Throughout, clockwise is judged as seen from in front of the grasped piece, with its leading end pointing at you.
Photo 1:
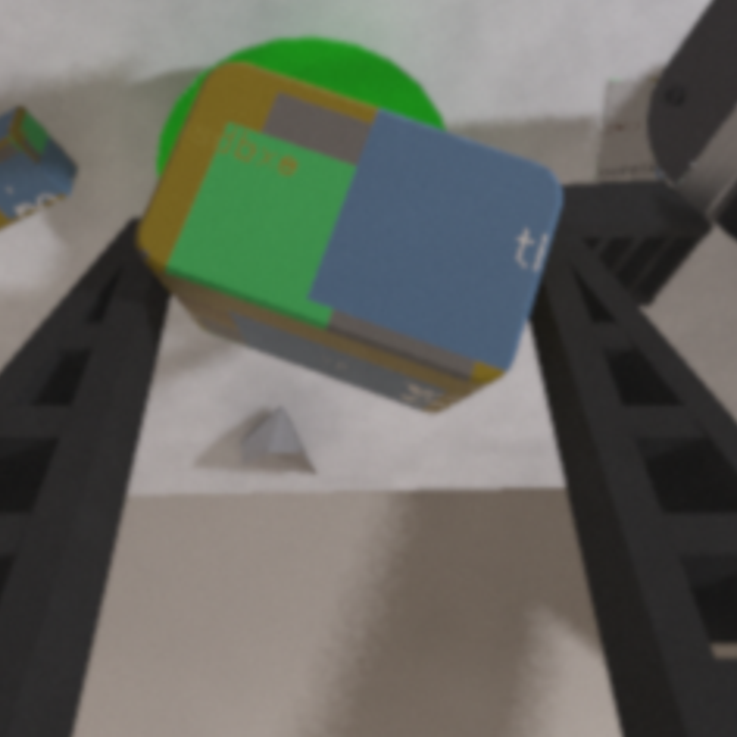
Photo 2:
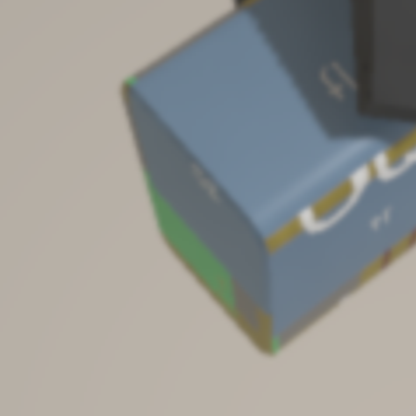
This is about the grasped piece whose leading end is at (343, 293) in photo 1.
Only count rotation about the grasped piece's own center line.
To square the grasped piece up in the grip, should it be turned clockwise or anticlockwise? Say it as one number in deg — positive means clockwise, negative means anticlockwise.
20
